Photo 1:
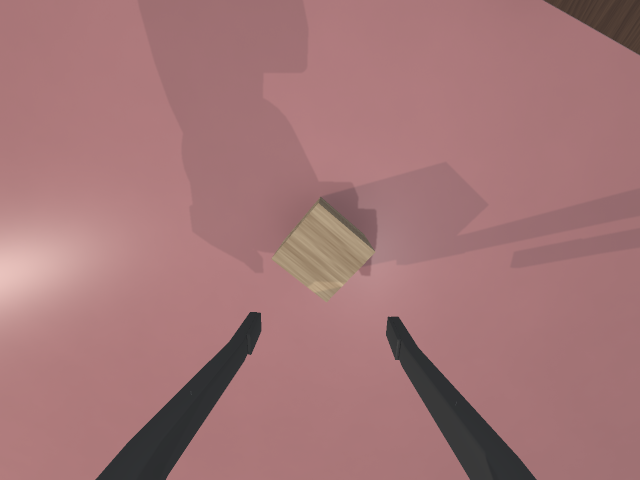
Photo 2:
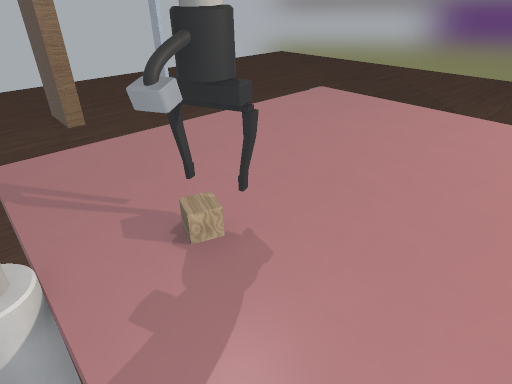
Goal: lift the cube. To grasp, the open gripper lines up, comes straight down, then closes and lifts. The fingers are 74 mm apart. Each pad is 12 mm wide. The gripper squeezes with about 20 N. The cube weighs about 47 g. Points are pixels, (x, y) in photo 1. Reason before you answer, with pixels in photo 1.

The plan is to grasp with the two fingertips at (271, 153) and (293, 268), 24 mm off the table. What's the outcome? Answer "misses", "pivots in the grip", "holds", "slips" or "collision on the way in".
Way in: a finger hits the cube at (299, 279).
Answer: collision on the way in
